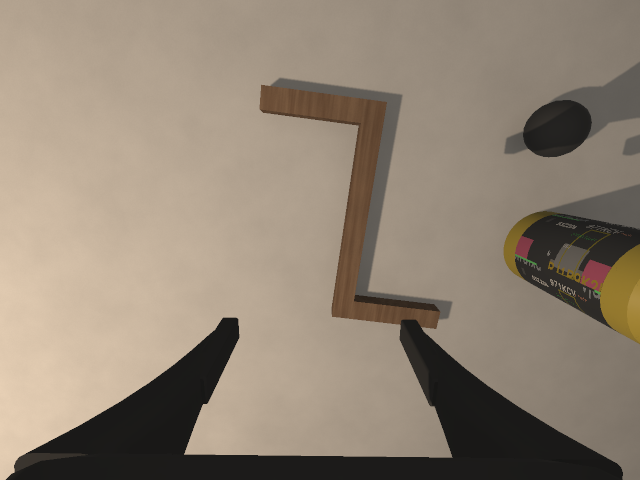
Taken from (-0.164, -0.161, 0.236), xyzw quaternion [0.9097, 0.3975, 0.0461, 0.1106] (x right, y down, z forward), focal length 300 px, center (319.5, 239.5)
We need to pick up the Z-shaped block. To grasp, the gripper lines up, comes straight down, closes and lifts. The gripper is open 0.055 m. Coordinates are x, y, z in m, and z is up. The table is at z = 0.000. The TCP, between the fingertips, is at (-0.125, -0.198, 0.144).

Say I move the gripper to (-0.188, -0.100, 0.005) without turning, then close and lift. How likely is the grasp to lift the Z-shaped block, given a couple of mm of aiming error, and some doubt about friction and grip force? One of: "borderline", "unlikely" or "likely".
unlikely

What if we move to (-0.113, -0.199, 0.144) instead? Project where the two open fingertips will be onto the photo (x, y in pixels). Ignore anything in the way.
(262, 351) and (419, 353)

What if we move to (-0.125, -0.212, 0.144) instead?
(210, 352) and (367, 354)
